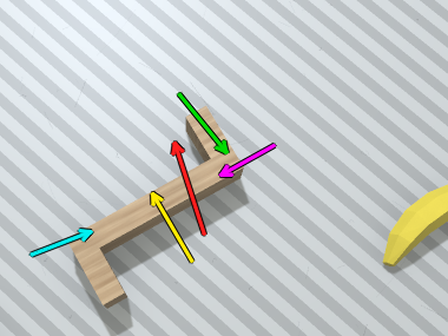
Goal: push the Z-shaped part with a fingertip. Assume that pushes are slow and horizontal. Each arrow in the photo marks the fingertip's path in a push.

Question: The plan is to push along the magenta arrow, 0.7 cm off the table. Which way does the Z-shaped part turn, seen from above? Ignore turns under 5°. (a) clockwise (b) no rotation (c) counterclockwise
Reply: b
